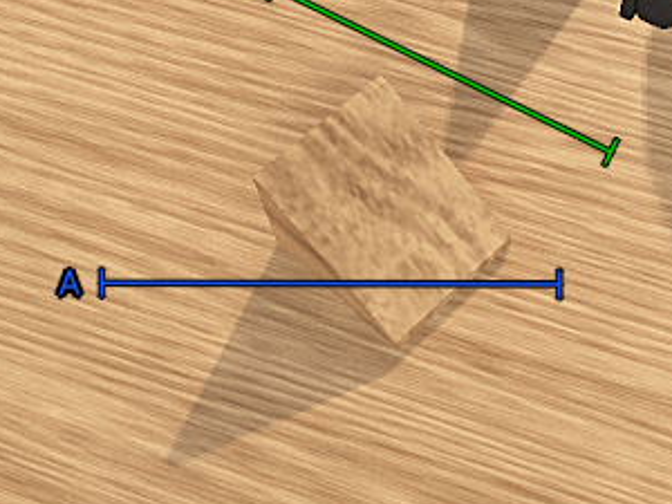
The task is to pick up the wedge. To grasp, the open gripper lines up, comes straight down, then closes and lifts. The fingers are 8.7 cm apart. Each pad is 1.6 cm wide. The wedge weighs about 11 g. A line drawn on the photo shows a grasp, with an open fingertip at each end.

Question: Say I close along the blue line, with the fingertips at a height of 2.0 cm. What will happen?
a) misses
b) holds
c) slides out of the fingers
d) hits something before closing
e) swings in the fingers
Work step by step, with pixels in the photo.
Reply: Open fingertips: (101, 282) and (559, 284)
Way in: clear.
Between the pads: nothing. They close 0.6 cm short of it.
Answer: a
